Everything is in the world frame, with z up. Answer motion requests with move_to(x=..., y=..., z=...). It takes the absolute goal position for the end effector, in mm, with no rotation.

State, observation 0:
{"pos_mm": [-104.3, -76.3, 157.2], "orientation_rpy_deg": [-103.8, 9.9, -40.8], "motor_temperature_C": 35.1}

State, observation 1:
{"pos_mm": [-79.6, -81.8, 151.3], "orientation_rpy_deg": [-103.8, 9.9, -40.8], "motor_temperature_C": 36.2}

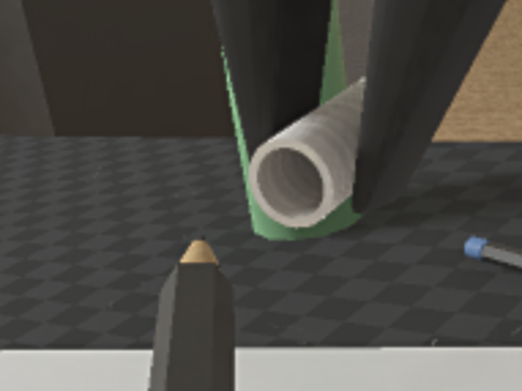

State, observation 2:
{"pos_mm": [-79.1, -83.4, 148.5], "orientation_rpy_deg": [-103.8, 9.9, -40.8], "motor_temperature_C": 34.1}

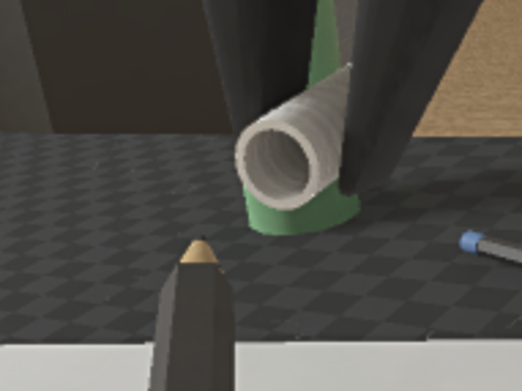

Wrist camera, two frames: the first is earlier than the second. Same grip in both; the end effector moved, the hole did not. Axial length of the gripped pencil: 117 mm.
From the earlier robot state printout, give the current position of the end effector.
[-79.1, -83.4, 148.5]
